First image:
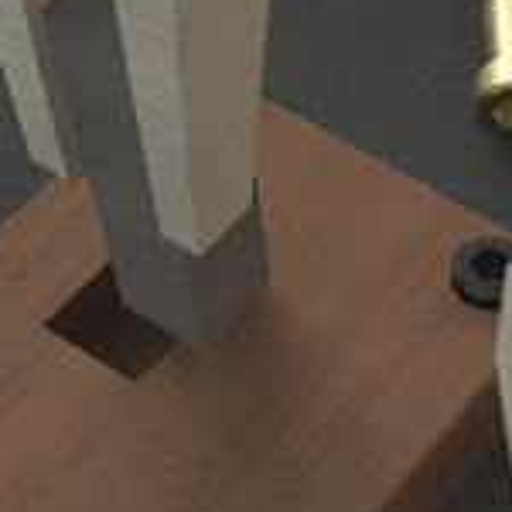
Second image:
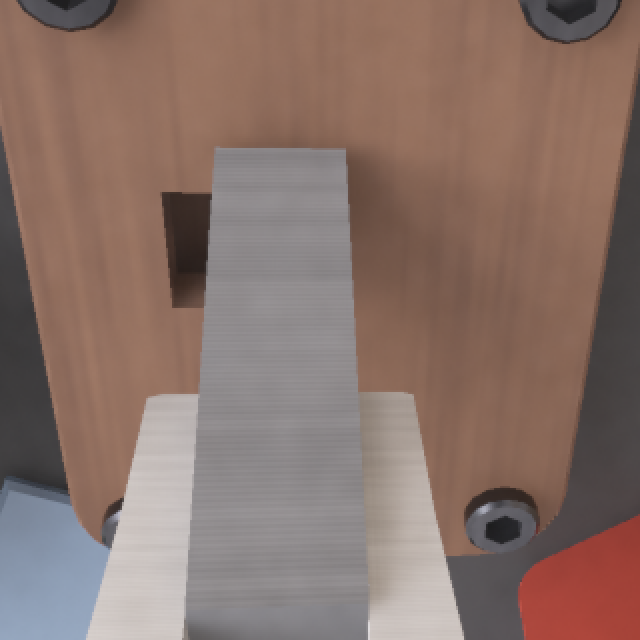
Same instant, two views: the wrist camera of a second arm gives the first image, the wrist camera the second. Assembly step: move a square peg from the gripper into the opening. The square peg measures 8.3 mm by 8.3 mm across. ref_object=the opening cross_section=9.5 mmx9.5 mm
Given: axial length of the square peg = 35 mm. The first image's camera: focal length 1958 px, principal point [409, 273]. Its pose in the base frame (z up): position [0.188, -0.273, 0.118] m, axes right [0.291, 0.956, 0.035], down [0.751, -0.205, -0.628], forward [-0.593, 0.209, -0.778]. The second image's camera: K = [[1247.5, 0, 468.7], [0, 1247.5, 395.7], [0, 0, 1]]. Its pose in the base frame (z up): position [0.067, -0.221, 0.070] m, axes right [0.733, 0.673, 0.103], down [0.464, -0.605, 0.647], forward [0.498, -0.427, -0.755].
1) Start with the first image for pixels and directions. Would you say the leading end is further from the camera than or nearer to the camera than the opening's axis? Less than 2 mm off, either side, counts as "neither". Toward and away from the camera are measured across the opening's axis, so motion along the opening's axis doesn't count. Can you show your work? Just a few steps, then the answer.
The first image: leading end at [197, 291], opening at [128, 315]
The second image: leading end at [282, 199], opening at [236, 252]
Let g be the gap along the axis, d the offset away from the first image's camera, and s the offset to the right in the first image
s ≈ 5.5 mm
In the first image it looks 1.2 mm out along the axis: 0.62 g + 0.79 d - 0.02 s = 1.2
In the second image it looks -3.7 mm out along the axis: 0.56 g - 0.54 d - 0.63 s = -3.7
Solving: g = 0.7 mm, d = 1.1 mm
So: neither
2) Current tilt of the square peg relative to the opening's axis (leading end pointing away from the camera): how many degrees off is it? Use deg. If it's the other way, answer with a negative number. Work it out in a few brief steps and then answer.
If it were straight, the square peg would be seen about 38° from end-on
It's seen about 34° from end-on
Its rear end leans 38 - 34 = 4° nearer to the camera, so its leading end points further from the camera
So: +4
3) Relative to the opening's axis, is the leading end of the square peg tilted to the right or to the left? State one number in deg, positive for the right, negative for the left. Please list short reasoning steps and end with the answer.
Leading end at [197, 291]
10 mm back along its center line: [181, 218]
If it were straight, that would be at [190, 207]
The difference has a component of 10.6 px to the left
At about 13.56 px/mm, that's 10.6 / 13.56 = 0.8 mm
Its rear end leans asin(0.8 / 10) = 5° that way, so its leading end points to the right
So: +5
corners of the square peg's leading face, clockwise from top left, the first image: [188, 230], [271, 279], [206, 354], [122, 303]
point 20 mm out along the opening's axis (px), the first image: [106, 140]
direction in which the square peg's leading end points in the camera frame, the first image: [0.03, 0.55, 0.84]
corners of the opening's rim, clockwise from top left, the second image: [160, 192], [305, 193], [306, 307], [172, 307]
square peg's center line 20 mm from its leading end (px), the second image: [281, 423]
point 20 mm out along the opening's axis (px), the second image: [223, 448]
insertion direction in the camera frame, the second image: [-0.10, -0.65, 0.76]
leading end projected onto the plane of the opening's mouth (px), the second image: [282, 194]
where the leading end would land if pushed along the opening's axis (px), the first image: [197, 296]
